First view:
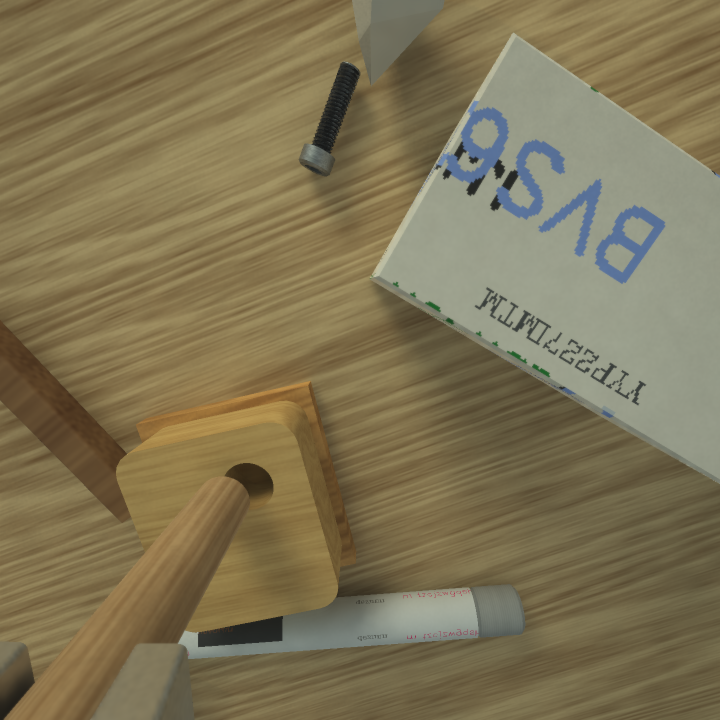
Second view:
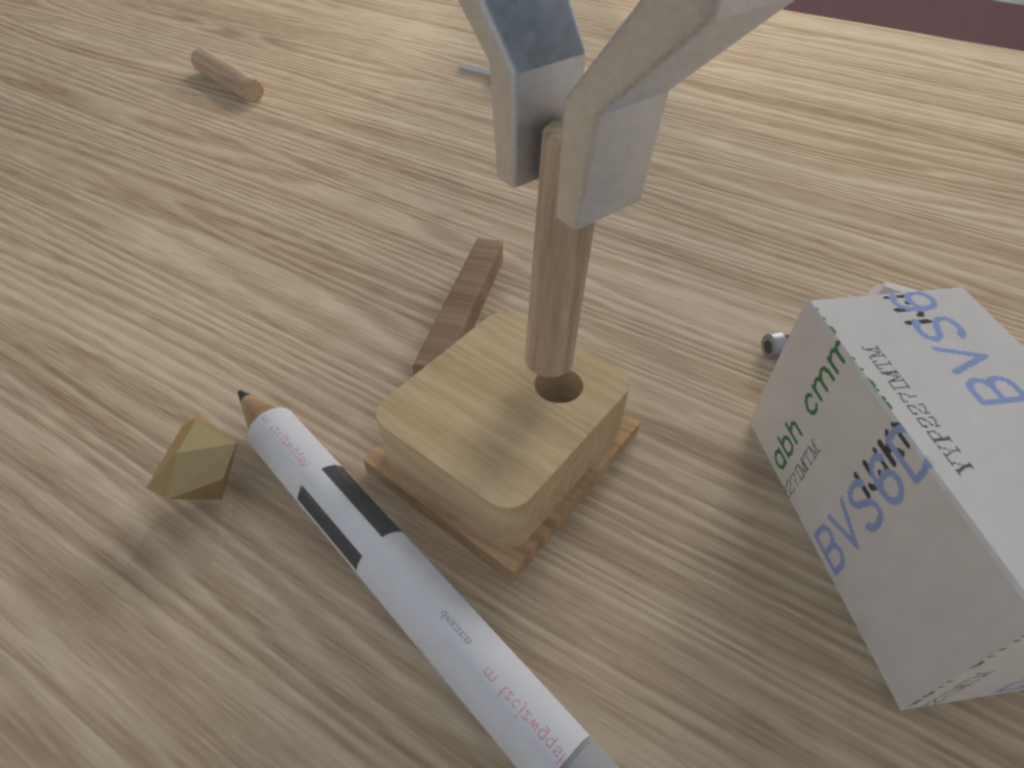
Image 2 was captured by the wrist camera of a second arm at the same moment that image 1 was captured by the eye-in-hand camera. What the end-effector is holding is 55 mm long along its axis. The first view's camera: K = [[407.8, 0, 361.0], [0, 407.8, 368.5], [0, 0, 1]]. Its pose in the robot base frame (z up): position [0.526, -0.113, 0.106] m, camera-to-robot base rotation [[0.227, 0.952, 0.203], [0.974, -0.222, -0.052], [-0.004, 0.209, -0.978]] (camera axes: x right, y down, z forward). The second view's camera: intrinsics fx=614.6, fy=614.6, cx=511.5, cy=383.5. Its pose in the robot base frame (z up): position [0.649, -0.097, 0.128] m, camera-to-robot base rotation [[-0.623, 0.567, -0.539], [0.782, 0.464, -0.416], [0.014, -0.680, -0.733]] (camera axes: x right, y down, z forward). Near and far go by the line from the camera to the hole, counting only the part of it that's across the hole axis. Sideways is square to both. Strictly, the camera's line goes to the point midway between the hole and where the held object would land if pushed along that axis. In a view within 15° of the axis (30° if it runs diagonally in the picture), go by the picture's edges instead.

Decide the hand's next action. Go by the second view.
Move the grasped workpiece 0.003 m to the right and 0.002 m nearer to the camera. Then push it straight in.
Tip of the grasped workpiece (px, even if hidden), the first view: (224, 499)
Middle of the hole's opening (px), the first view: (248, 486)
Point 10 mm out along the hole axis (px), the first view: (234, 511)
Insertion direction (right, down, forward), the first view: [0.00, -0.21, 0.98]
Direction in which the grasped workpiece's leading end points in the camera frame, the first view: [0.00, -0.17, 0.98]
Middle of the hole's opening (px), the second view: (558, 384)
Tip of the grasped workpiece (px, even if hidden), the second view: (548, 362)
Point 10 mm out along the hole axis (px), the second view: (561, 354)
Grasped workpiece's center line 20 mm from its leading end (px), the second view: (556, 293)
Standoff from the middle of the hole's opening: 0.005 m
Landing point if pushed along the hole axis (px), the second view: (547, 376)
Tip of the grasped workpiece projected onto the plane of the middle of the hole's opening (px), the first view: (231, 488)
